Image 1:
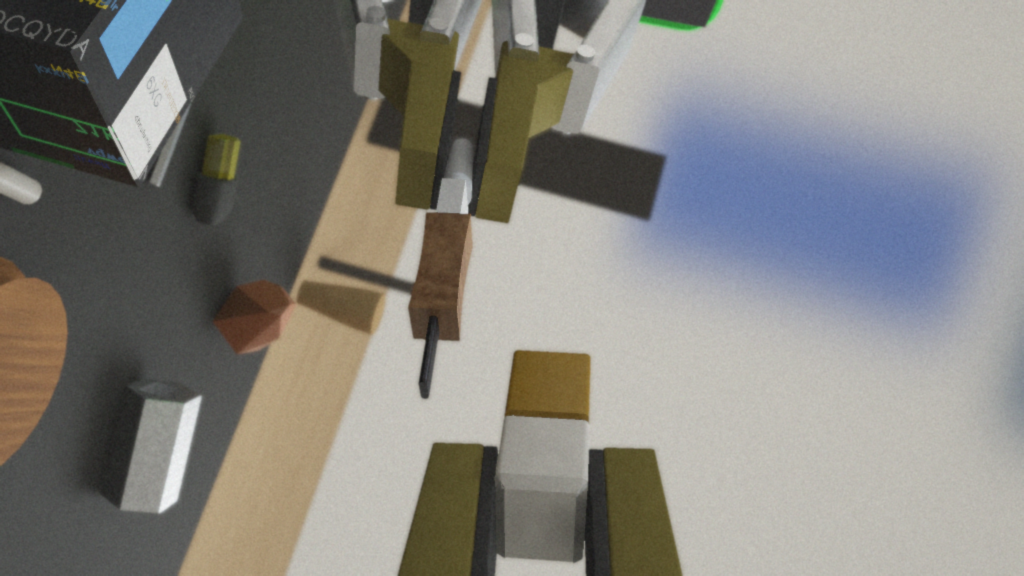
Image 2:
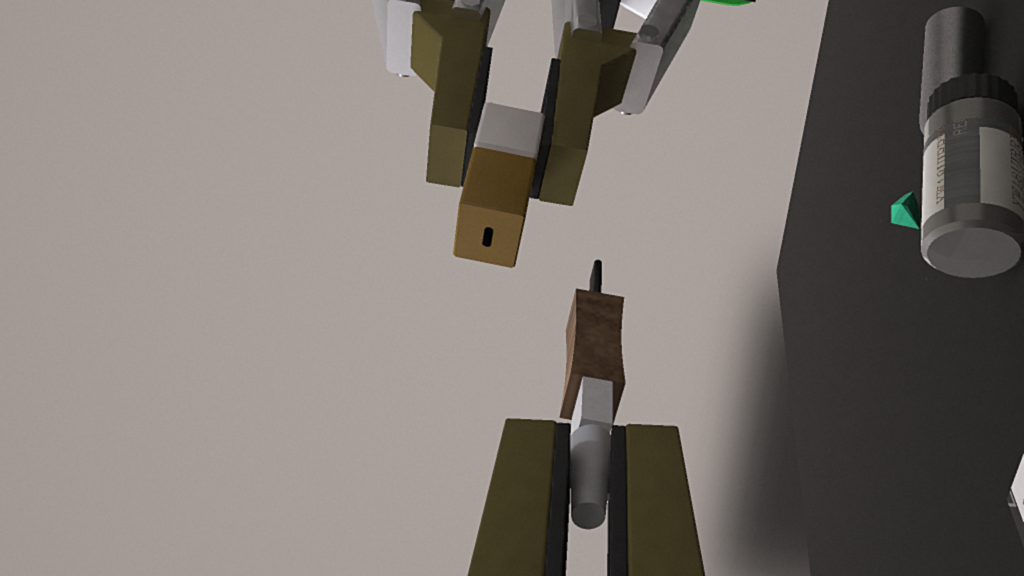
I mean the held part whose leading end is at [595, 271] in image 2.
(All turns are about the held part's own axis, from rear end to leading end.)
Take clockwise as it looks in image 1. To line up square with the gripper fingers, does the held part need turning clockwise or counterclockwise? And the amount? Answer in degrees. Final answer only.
Clockwise, 10°

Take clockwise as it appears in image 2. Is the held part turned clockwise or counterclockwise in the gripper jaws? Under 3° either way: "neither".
Clockwise

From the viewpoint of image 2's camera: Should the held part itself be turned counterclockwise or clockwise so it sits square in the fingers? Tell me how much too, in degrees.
Counterclockwise, 10°

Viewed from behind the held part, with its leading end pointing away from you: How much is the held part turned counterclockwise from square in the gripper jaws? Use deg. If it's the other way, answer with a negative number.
-10
